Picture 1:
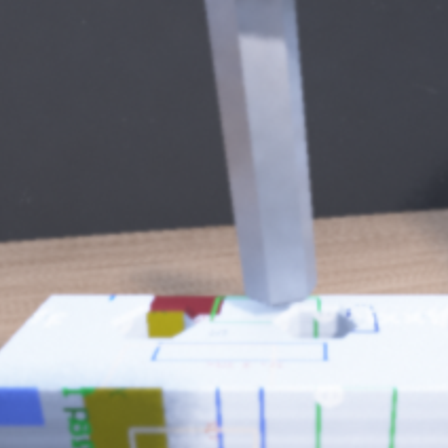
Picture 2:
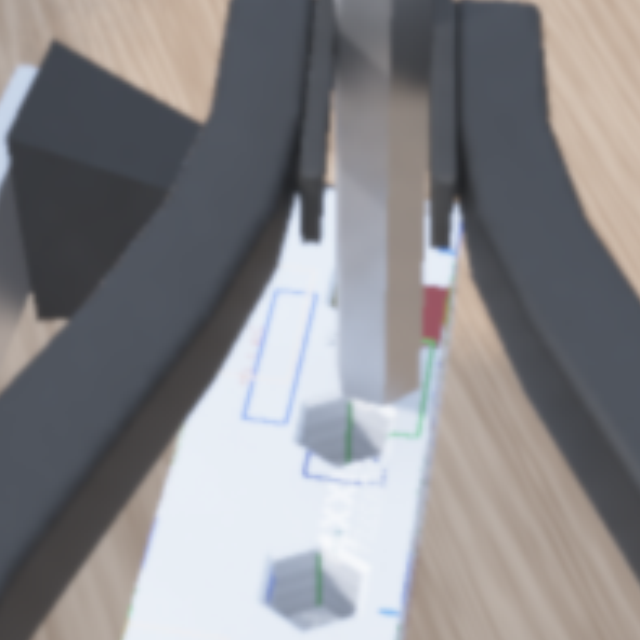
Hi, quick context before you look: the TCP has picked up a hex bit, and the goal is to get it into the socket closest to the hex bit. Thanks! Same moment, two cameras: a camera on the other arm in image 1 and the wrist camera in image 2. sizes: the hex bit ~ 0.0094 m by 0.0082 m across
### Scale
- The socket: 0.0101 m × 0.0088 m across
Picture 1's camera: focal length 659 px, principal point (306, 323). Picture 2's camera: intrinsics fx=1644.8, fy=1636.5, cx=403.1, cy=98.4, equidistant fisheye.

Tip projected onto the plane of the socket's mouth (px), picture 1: (282, 312)
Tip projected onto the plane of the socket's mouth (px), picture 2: (377, 397)
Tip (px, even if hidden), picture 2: (377, 380)
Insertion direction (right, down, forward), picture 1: [0.00, 0.91, 0.42]
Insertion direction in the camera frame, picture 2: [-0.04, 0.78, 0.62]
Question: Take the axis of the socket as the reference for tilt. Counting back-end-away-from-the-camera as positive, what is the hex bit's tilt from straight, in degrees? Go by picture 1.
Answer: -2 degrees
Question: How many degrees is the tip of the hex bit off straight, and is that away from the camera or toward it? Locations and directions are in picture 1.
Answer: 2°, away from the camera
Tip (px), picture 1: (282, 293)
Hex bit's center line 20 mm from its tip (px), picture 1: (264, 132)
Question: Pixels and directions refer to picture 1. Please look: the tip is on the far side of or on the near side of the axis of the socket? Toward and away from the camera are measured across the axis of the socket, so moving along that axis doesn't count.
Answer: Far side
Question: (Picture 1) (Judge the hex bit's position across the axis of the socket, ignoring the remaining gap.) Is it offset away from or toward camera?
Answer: Away
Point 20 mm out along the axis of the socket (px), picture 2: (348, 291)
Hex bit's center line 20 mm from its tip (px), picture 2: (379, 230)
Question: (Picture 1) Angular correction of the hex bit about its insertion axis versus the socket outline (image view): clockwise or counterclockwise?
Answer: clockwise
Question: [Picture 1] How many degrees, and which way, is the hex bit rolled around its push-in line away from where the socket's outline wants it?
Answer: 15° counterclockwise.
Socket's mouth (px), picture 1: (318, 321)
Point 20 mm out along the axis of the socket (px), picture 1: (319, 158)
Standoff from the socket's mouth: 2.6 mm
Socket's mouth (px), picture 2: (345, 426)
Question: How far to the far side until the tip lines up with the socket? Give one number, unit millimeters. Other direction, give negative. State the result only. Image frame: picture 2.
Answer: -4.2
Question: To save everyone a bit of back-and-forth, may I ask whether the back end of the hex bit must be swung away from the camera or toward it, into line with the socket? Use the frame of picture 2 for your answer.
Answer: Toward
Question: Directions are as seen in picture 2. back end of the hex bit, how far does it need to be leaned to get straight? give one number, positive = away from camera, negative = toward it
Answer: -5°
